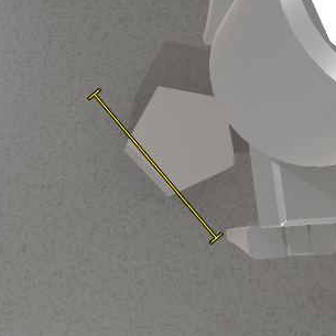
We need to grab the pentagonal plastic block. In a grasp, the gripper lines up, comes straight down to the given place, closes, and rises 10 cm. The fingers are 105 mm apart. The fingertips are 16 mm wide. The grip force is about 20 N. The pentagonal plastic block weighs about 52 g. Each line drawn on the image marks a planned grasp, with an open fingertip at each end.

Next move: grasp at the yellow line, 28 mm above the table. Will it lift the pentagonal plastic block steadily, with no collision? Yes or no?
No
